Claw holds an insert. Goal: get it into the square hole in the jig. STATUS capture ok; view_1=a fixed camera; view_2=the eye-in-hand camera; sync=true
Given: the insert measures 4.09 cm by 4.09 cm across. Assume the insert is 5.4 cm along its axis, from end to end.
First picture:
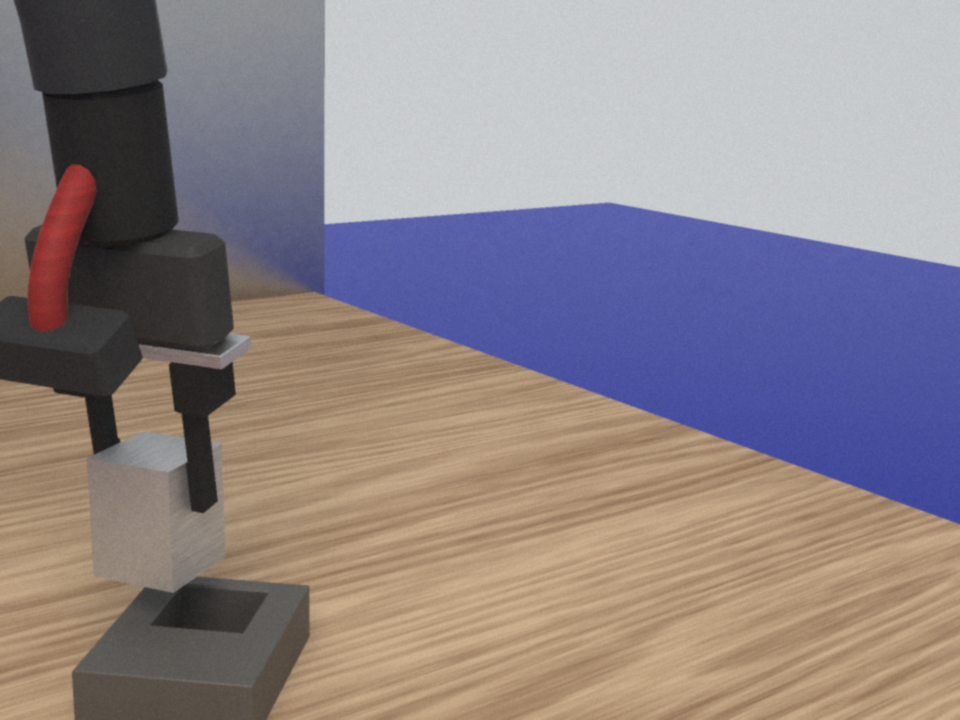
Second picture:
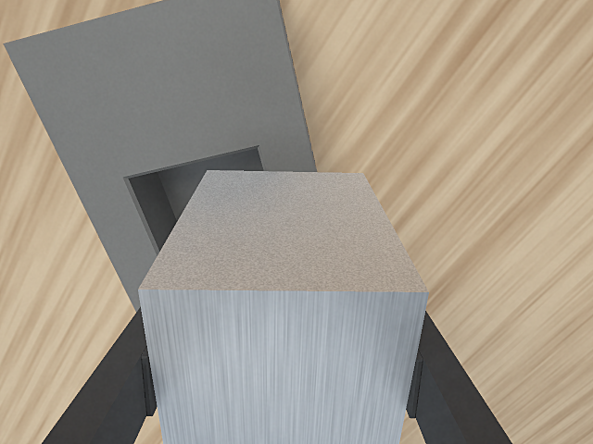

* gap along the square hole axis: 16.4 mm
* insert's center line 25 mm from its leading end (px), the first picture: [158, 513]
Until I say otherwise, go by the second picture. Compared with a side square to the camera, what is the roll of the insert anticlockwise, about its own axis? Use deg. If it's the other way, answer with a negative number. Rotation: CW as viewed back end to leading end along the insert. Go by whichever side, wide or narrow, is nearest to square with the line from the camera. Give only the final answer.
0
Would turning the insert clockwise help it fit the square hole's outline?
No.
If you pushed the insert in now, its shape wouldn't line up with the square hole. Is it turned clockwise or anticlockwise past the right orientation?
It's turned clockwise past it.
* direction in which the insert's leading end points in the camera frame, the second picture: [-0.02, -0.42, 0.91]
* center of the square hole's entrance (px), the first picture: [210, 607]
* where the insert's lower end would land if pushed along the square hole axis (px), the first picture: [162, 600]
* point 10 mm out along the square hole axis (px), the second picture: [206, 238]
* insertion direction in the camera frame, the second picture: [-0.01, -0.42, 0.91]
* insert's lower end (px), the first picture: [160, 566]
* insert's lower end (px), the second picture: [284, 240]
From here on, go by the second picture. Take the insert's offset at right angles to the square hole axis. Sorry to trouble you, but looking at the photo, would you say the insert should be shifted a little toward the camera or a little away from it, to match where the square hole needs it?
away
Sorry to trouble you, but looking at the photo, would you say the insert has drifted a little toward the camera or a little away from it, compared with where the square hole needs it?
toward
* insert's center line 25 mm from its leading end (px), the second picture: [284, 291]
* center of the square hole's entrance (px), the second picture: [212, 224]
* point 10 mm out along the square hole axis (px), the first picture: [210, 586]
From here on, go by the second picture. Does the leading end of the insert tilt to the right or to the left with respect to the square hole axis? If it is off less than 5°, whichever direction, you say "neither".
neither
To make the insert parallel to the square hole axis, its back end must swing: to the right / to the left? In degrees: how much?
0°
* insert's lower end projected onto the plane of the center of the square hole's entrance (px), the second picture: [285, 217]
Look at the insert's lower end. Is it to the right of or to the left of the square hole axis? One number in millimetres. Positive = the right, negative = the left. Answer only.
22.1
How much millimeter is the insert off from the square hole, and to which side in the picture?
22.1 mm to the right
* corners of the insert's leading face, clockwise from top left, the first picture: [93, 576], [149, 542], [225, 556], [173, 592]
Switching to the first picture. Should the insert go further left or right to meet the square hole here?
right
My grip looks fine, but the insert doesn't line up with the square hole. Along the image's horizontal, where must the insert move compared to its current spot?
To the right of it.
